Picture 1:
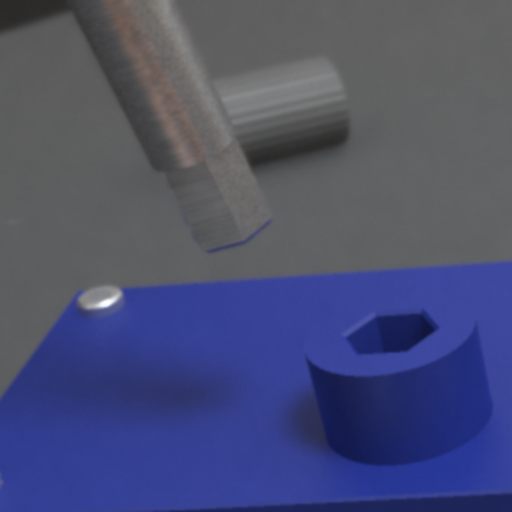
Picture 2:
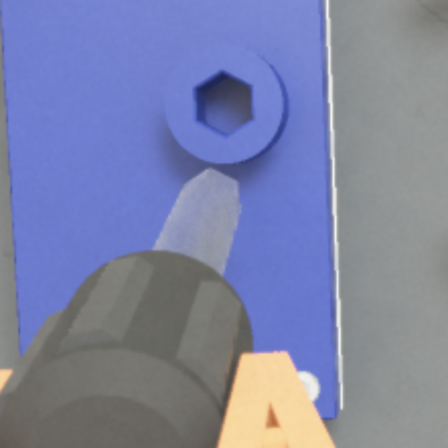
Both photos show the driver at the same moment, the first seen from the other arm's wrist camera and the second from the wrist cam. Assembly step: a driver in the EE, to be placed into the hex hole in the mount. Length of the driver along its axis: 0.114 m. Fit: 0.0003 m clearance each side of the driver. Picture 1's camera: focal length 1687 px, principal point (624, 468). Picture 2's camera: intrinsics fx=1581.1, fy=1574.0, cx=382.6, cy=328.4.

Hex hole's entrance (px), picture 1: (390, 331)
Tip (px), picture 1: (235, 232)
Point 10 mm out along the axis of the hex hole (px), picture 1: (371, 247)
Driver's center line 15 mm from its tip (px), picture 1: (172, 104)
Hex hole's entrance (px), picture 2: (223, 104)
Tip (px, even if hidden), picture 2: (212, 197)
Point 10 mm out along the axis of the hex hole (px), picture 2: (215, 101)
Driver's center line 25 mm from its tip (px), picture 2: (198, 234)
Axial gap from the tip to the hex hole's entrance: 12.6 mm
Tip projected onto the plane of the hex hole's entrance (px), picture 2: (223, 195)
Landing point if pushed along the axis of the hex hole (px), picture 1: (263, 336)
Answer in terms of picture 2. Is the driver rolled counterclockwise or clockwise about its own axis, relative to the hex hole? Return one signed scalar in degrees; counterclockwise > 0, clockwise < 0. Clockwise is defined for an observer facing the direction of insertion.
2
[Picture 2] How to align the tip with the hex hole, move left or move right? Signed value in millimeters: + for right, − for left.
0.2
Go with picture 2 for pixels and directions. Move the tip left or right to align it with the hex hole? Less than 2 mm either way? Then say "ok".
ok
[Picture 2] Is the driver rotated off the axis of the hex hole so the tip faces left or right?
Left
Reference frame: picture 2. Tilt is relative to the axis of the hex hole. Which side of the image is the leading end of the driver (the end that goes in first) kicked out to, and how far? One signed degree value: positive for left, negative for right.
3°
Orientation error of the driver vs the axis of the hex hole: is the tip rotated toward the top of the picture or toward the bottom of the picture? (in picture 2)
Up
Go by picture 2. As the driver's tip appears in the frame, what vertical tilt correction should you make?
Tip tilted down
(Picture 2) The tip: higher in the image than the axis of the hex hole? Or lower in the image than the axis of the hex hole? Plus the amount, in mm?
14.4 mm lower
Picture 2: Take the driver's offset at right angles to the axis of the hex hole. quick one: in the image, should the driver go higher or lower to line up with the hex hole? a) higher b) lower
a
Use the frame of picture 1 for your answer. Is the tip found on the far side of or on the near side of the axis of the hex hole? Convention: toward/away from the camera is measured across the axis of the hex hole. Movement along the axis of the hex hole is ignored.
Far side
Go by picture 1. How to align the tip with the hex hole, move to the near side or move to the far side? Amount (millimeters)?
5.4 mm to the near side
